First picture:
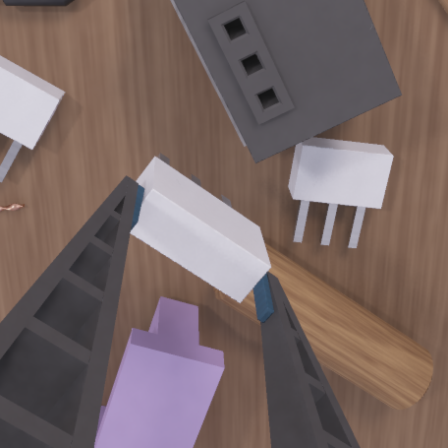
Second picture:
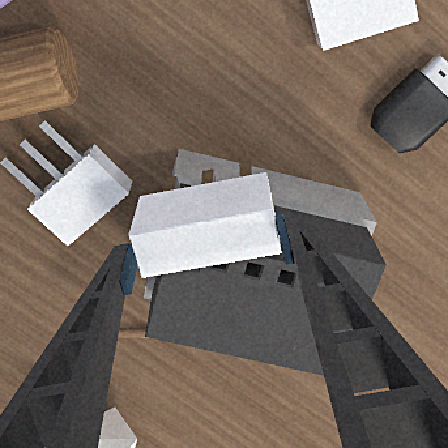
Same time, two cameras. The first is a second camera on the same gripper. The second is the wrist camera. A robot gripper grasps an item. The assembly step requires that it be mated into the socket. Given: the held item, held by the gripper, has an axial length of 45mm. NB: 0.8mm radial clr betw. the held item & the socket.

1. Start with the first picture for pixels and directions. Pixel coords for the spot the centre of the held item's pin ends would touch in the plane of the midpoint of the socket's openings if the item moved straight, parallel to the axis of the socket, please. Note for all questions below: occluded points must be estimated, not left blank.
[192, 176]
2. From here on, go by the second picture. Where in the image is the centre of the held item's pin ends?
[209, 174]
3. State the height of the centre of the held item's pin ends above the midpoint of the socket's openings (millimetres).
4
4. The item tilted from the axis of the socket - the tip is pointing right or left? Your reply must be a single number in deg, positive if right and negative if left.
1
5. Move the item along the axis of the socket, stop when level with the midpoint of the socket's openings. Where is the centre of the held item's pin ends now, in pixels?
[209, 170]
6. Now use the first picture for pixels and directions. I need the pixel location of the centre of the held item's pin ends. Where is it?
[192, 181]
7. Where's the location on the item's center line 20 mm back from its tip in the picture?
[194, 207]
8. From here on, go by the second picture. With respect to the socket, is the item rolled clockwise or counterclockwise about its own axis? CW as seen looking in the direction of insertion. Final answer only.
counterclockwise
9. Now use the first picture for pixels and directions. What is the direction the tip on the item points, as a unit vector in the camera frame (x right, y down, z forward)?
[-0.04, -0.33, 0.94]
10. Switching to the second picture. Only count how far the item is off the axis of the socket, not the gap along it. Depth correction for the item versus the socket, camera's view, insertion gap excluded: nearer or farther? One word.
farther
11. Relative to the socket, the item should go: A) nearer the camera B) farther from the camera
B
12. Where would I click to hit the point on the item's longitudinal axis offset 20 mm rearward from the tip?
[207, 202]
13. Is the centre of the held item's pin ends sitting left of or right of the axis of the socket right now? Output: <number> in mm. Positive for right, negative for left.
-13
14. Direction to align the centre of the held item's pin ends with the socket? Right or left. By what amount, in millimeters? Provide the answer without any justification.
13 mm right
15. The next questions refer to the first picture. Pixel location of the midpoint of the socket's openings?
[252, 65]
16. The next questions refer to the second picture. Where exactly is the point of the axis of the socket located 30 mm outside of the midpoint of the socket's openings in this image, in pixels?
[259, 322]
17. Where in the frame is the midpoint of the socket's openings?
[253, 270]
